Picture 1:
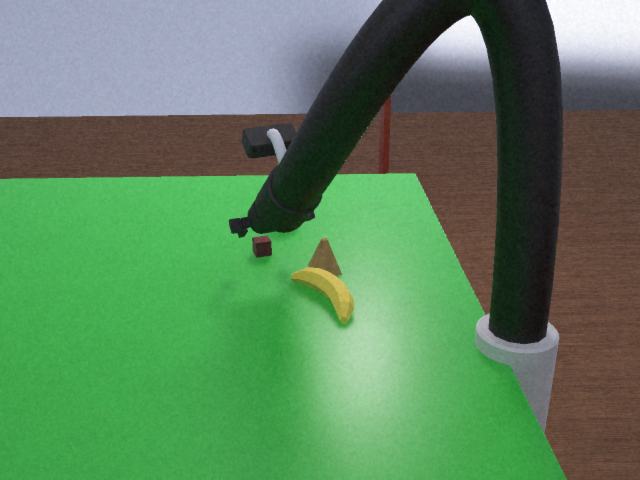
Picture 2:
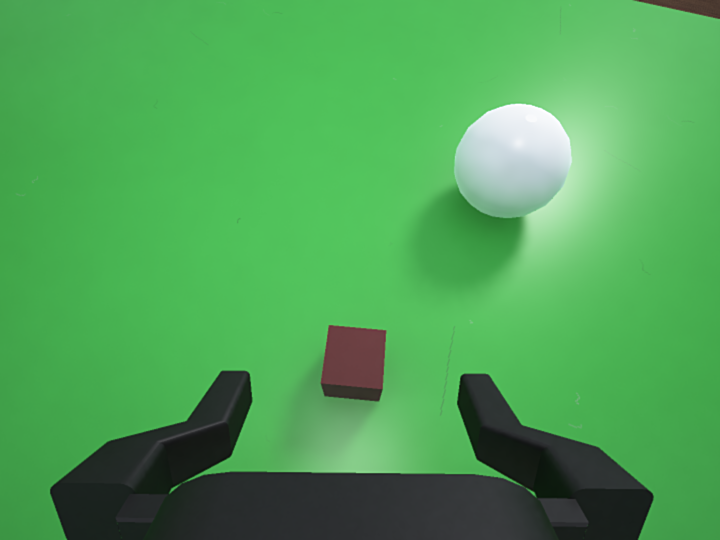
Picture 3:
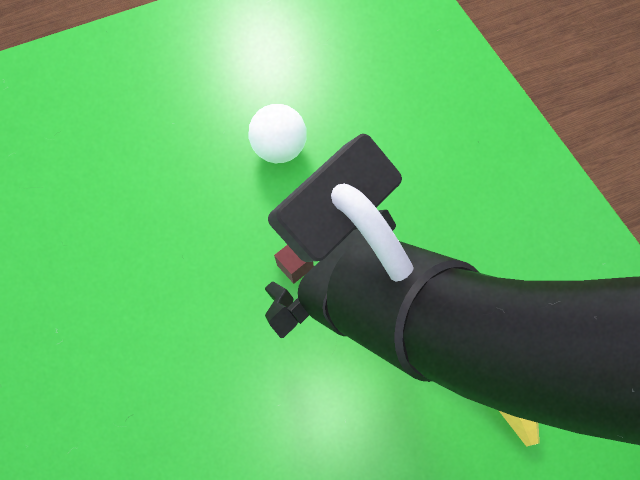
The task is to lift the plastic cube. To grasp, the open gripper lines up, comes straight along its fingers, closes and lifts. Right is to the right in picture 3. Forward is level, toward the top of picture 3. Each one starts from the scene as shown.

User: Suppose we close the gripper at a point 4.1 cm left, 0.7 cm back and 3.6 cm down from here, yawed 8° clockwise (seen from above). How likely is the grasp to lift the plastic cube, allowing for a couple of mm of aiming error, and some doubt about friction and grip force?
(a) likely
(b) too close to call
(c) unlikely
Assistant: c

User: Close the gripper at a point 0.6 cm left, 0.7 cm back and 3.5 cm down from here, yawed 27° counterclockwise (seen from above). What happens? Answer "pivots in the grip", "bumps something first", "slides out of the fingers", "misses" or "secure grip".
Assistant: slides out of the fingers

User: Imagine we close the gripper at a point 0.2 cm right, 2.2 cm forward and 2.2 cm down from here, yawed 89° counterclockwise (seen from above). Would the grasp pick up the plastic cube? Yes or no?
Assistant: No

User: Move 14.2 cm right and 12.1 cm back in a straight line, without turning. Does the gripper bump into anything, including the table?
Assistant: No

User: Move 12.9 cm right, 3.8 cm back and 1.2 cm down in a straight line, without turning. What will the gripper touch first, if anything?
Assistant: The pyramid

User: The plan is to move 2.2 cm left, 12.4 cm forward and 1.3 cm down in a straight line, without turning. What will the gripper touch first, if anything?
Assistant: Nothing

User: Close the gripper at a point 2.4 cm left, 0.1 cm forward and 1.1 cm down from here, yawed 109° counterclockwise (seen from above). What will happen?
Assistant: The fingers miss it, and close on air.

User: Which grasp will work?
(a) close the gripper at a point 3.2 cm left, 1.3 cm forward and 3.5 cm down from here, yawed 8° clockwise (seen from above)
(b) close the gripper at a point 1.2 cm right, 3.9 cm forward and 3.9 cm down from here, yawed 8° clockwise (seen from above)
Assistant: (a)

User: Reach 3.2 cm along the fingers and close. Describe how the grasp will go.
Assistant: It's held firmly, and lifts cleanly.

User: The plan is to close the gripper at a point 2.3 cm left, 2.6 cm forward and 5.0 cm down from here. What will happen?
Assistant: A finger hits the table on the way in.
